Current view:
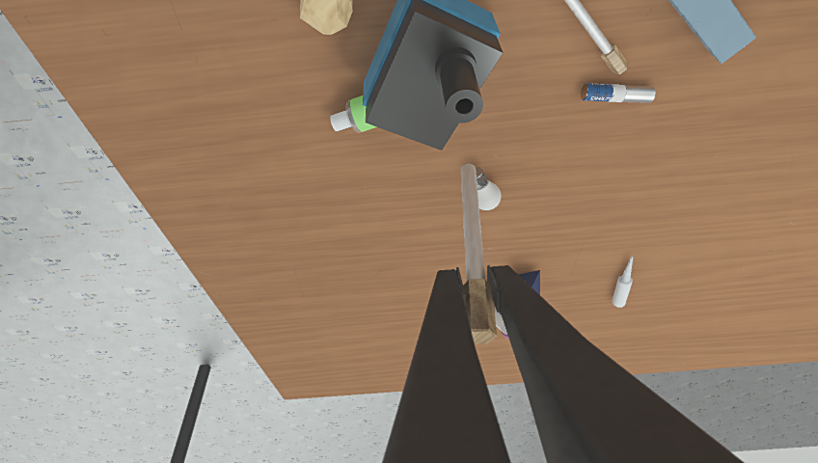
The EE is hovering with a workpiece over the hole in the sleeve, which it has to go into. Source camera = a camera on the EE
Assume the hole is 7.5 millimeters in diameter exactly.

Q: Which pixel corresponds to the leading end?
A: (468, 169)
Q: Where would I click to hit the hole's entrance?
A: (464, 106)
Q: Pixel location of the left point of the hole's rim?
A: (456, 109)
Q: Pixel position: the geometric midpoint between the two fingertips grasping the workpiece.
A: (473, 275)
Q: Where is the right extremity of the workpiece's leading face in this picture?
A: (475, 168)
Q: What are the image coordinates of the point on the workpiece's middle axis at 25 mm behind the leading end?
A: (471, 217)
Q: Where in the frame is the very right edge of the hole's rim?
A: (472, 104)
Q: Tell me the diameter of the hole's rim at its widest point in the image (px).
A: 17
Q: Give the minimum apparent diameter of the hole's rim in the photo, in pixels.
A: 14
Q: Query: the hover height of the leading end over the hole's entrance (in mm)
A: 42
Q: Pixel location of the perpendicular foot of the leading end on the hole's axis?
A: (478, 166)
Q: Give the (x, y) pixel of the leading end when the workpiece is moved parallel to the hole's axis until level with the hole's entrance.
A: (456, 109)
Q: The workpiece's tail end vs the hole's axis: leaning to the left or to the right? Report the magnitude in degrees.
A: 5° left
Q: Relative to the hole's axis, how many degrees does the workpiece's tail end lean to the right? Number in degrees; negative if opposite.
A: -5
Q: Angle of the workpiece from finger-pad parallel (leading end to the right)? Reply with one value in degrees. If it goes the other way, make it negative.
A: +5
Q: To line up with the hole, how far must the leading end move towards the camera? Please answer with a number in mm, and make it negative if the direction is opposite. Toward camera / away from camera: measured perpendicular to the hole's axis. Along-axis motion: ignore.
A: 0
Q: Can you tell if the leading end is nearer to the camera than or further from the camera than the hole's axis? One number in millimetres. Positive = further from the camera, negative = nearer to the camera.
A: 0
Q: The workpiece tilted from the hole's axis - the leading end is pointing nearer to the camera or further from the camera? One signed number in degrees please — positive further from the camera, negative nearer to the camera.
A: -1
